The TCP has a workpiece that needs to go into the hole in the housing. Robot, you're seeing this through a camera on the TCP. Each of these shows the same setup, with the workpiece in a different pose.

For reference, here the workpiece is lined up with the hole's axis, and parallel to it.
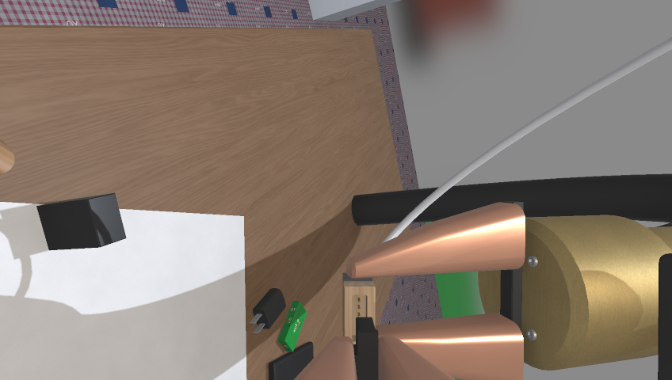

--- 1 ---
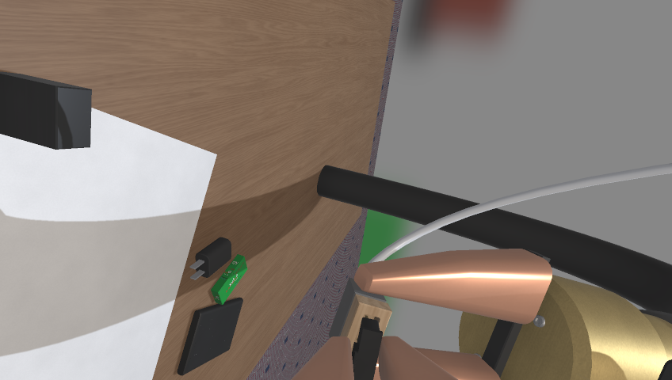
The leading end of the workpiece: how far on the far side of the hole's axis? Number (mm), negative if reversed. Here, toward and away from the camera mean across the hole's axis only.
-0.2

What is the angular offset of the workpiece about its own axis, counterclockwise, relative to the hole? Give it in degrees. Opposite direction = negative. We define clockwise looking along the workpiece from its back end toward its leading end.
7

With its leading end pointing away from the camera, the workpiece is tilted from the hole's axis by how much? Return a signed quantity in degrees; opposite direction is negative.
13

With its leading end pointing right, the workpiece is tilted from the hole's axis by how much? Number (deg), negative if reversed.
5
